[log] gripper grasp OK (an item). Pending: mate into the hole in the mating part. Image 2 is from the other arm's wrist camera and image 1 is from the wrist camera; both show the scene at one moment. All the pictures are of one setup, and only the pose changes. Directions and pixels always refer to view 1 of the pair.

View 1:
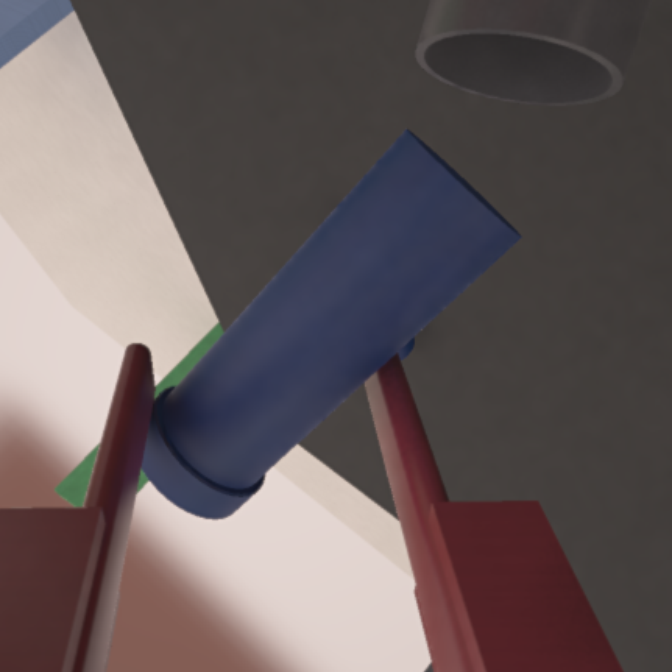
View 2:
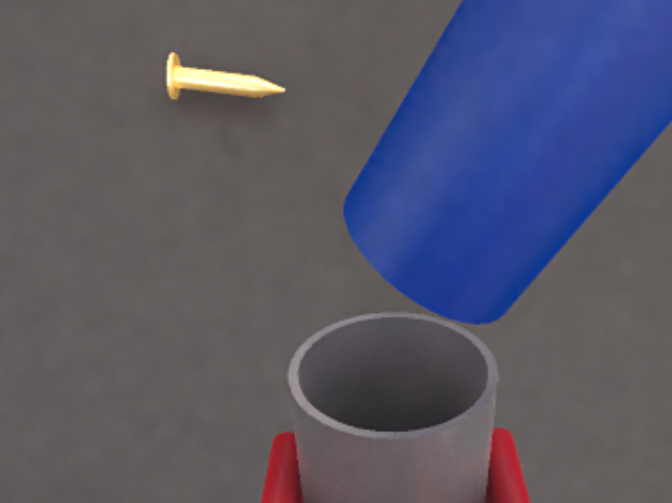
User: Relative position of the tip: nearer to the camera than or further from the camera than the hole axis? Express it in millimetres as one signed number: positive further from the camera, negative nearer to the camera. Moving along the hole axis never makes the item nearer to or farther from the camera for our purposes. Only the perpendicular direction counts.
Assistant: 7.1
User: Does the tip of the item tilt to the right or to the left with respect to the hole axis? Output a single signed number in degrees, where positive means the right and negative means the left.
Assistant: 29
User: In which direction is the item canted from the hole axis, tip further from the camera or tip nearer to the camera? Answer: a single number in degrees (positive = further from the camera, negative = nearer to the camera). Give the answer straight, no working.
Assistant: -12
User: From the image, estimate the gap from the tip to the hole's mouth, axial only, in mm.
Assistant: 17.6 mm

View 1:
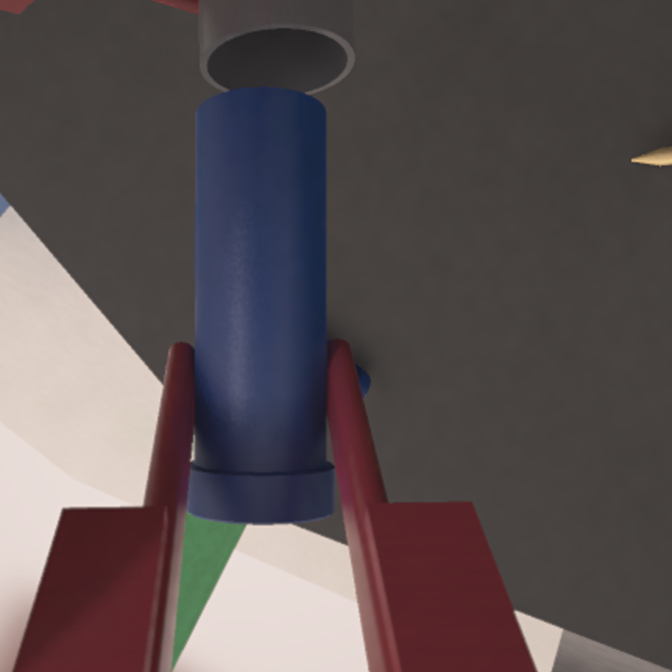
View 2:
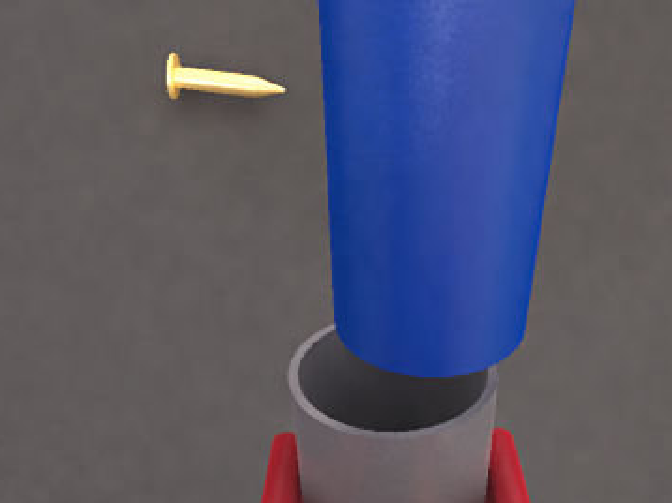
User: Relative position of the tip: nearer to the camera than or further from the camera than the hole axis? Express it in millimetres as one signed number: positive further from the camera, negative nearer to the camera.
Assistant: 4.2
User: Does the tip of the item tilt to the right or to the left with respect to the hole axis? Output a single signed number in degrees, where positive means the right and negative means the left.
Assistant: 1
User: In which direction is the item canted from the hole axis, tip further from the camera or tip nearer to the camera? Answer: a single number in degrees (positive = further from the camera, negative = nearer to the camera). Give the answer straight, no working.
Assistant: 0
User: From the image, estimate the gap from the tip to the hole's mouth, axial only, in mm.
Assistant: 8.9 mm

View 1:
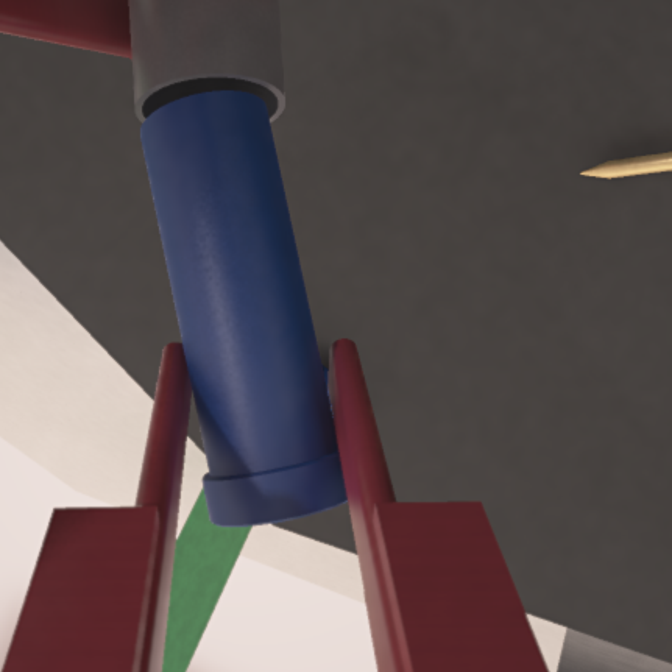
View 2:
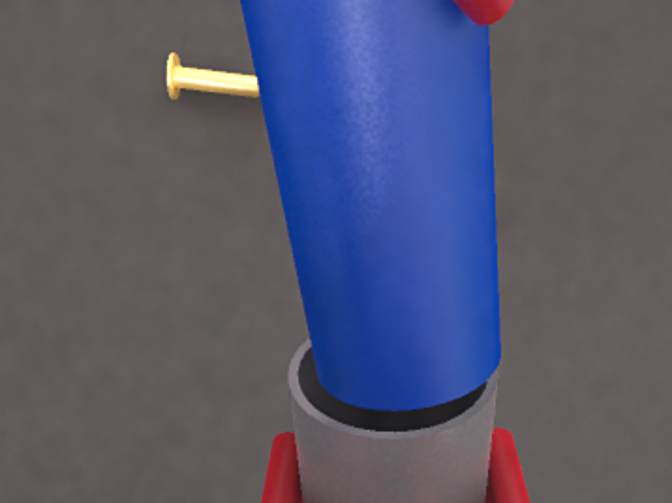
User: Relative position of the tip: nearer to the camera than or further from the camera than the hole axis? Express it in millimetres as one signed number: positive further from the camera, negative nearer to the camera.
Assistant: 1.7
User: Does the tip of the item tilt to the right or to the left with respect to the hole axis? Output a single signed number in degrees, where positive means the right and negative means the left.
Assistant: -8
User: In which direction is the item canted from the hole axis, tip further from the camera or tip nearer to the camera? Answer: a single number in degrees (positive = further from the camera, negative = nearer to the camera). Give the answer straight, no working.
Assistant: 1
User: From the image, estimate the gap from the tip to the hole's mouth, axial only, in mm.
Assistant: 2.2 mm
